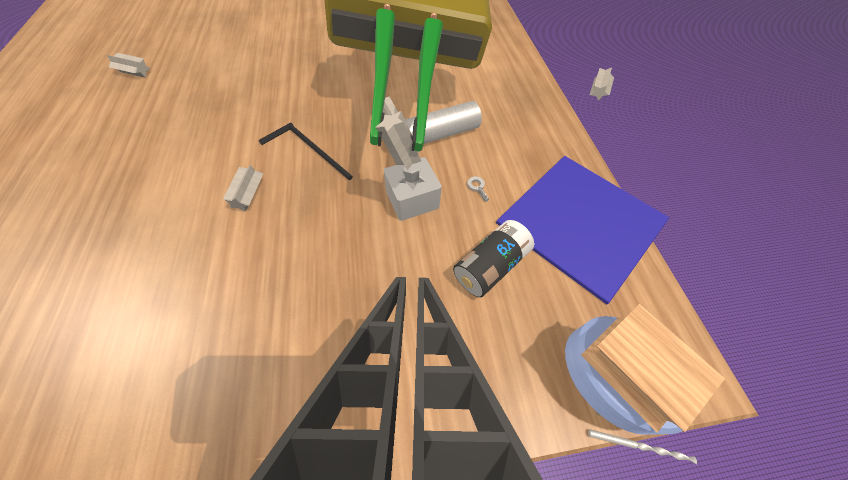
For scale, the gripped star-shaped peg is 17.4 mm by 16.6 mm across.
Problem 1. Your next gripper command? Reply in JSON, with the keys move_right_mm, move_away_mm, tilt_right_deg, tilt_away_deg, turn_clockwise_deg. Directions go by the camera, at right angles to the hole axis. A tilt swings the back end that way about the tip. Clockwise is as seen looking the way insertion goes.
{"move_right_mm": 1.2, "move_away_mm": 5.5, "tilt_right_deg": 20, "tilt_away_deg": -4, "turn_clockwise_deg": -13}
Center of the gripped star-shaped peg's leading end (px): (409, 160)
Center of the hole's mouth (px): (412, 178)
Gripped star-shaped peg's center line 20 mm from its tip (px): (397, 136)
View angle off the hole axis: 41.8 deg
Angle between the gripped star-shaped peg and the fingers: 86.4 deg
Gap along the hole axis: 22.8 mm
